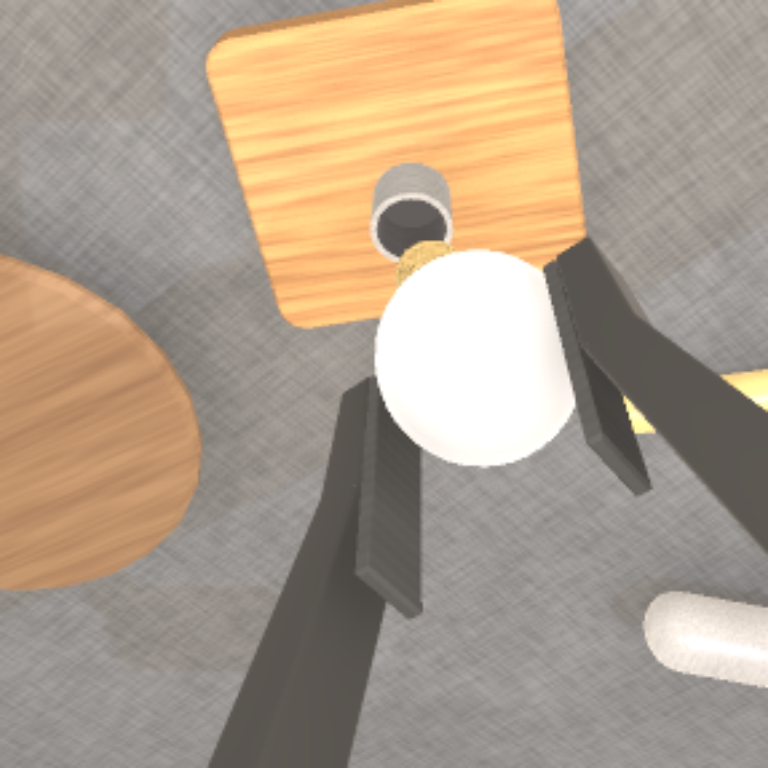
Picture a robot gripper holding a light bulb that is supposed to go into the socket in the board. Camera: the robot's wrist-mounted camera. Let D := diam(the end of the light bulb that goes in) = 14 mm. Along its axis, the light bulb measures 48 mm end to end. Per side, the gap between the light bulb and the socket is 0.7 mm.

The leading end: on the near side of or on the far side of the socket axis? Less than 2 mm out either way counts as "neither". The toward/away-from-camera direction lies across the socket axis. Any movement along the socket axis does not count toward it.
Near side
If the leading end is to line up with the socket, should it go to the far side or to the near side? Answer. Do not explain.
Far side
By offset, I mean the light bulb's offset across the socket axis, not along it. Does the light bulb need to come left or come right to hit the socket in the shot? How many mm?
Left, 3.6 mm
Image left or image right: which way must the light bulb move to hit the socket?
Image left
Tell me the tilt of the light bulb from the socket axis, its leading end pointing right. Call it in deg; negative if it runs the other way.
-13
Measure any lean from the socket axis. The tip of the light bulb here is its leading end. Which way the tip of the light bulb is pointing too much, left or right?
It points too much to the left.
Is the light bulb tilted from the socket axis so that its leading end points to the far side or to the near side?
Far side
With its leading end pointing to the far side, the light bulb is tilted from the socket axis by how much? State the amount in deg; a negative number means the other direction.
10
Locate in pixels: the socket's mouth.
(411, 229)
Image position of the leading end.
(429, 273)
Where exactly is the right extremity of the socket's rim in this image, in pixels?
(446, 229)
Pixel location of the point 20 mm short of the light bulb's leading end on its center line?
(457, 319)
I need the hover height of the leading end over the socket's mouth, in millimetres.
26.2
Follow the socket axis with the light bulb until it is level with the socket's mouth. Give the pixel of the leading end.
(427, 206)
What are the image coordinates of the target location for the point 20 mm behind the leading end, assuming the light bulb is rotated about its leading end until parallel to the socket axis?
(431, 339)
